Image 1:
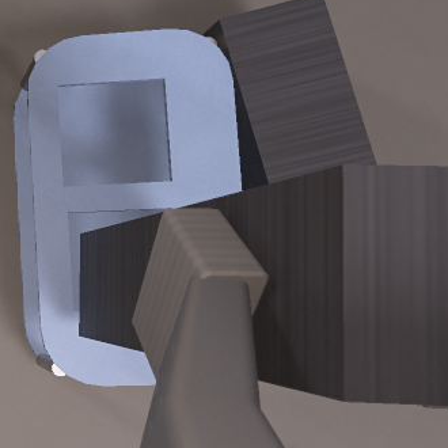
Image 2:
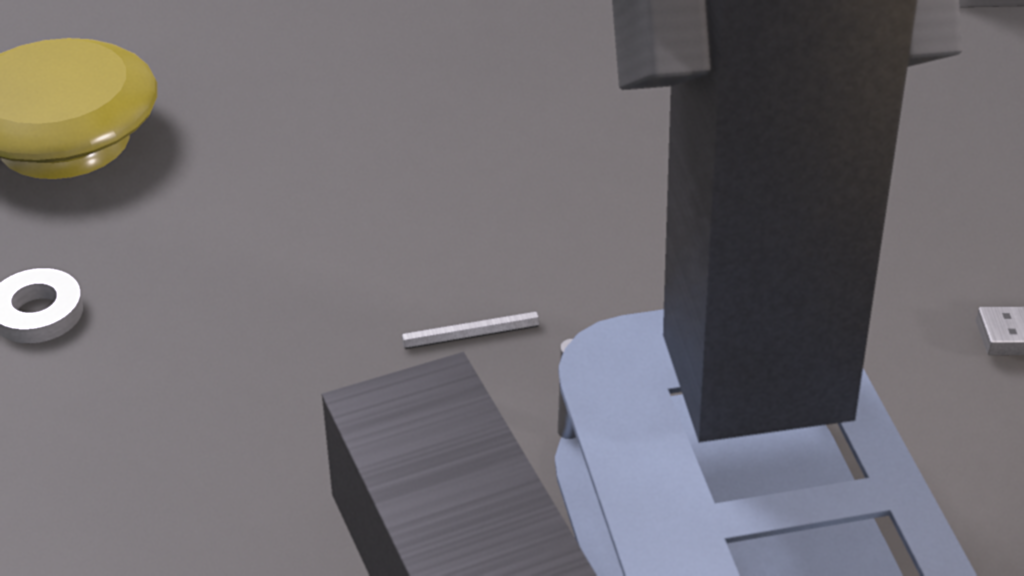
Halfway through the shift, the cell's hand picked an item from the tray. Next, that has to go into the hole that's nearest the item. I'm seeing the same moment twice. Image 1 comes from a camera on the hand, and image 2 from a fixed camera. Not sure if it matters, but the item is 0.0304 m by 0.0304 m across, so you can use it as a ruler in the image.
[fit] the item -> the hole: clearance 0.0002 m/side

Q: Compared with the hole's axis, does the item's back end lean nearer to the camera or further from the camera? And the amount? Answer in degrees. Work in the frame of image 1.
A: Further, 2°
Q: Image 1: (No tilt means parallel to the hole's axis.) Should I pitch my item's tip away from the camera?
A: Yes.
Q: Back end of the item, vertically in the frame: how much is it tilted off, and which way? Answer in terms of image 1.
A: 2°, down
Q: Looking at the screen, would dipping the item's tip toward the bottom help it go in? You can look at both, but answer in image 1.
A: Yes
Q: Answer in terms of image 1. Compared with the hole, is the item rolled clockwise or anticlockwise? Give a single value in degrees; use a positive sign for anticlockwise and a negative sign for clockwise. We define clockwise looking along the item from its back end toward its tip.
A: -4
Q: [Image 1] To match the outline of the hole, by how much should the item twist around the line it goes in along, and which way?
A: Anticlockwise, 4°.
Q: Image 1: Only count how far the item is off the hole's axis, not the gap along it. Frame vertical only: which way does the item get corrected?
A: Toward the top
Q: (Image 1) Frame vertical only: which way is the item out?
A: Toward the bottom
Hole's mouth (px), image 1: (122, 259)
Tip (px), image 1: (132, 286)
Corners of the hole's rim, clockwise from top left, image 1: (67, 212), (171, 207), (178, 308), (73, 311)
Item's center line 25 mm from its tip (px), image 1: (171, 286)
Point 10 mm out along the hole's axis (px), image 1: (133, 257)
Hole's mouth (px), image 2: (765, 431)
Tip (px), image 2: (755, 376)
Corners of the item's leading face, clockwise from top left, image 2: (662, 335), (808, 315), (855, 421), (698, 442)
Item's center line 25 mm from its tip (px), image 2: (764, 279)
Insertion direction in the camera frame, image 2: [-0.01, 0.75, 0.67]
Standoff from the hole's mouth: 7.2 mm
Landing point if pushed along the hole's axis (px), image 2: (751, 402)
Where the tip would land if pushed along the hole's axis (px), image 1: (124, 286)
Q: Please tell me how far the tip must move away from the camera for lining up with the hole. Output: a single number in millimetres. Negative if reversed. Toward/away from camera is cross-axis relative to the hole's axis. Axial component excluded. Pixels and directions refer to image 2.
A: -7.4
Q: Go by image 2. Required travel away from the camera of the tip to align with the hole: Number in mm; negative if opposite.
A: -7.4
